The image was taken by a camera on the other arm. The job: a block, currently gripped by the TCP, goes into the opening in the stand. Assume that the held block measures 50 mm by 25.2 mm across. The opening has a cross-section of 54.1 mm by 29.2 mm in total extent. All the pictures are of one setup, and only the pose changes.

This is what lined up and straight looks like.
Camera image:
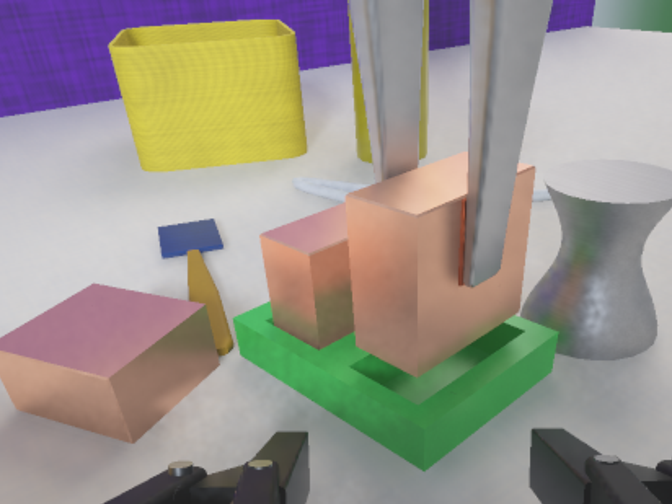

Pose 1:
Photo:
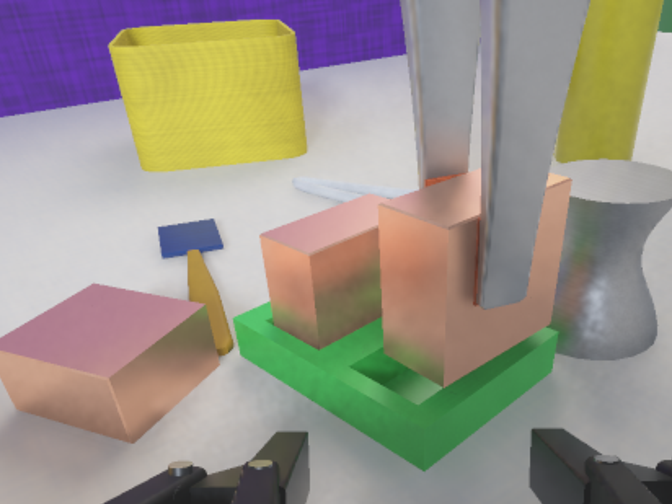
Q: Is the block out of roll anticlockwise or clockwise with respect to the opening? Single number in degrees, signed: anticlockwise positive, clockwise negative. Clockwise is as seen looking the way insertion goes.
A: -4
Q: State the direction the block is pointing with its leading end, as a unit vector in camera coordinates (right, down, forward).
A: [0.04, 0.80, 0.60]

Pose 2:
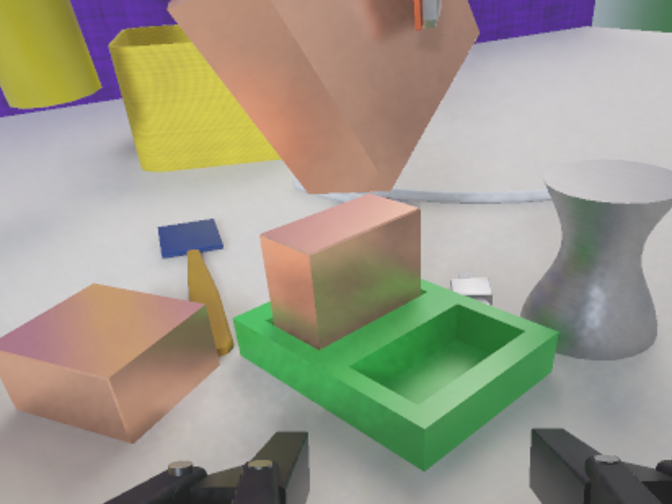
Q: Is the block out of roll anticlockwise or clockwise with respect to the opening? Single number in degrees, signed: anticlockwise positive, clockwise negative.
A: 10
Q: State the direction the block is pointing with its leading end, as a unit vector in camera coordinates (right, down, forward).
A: [0.47, 0.49, 0.73]

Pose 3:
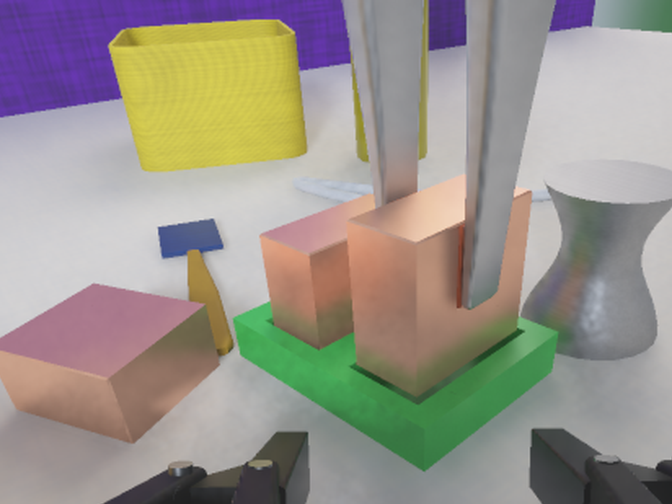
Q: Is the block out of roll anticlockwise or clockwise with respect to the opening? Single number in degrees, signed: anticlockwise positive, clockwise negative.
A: 0
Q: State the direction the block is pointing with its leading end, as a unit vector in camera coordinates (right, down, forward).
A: [0.04, 0.80, 0.60]
